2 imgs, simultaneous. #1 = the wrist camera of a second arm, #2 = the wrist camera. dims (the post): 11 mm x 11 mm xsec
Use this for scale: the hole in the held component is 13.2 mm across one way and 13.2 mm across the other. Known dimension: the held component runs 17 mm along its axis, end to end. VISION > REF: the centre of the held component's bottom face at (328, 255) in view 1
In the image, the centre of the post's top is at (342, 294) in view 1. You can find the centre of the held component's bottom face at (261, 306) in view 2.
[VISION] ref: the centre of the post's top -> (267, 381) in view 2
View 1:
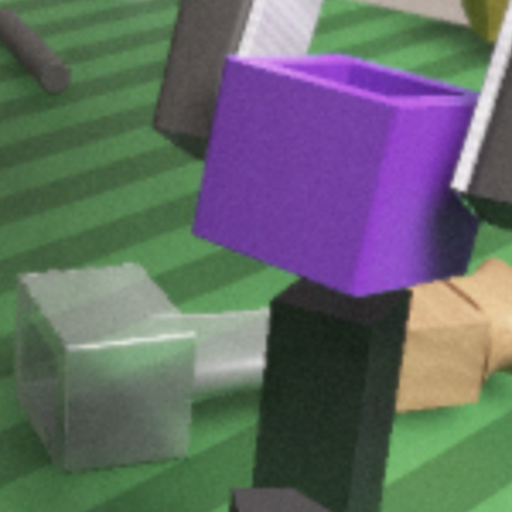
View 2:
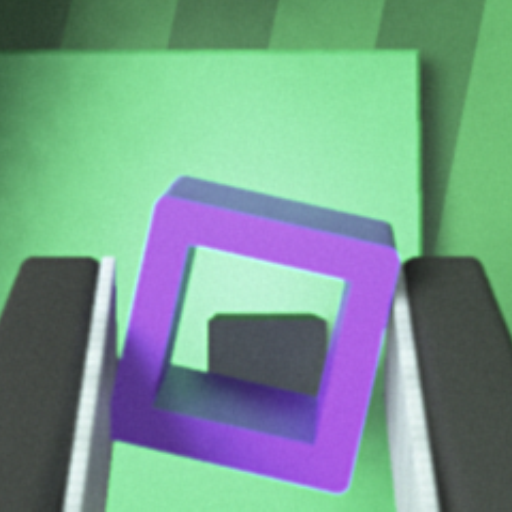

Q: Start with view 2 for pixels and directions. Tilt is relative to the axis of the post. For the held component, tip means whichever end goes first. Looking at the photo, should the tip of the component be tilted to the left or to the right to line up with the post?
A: To the left.
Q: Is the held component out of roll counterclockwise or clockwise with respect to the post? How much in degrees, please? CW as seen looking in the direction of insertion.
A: Clockwise, 13 deg
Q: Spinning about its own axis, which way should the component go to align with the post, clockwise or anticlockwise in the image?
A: It should go anticlockwise.
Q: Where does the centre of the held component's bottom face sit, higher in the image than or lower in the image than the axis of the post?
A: Higher
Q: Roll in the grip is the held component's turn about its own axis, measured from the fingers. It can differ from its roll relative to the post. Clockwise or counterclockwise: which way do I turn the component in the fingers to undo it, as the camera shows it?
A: counterclockwise
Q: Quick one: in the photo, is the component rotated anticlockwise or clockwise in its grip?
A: It's rotated clockwise in its grip.
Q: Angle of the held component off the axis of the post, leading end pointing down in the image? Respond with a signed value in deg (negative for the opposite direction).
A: -9
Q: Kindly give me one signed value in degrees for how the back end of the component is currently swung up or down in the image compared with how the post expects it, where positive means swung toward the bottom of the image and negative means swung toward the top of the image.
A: +9°
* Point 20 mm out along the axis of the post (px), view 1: (366, 103)
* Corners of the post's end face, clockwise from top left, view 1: (270, 299), (315, 265), (413, 289), (372, 326)
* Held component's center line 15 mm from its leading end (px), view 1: (364, 101)
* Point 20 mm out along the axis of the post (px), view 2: (269, 394)
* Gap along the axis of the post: 6.7 mm
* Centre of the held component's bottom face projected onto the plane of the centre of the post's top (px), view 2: (260, 306)
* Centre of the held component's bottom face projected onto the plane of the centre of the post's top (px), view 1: (321, 318)
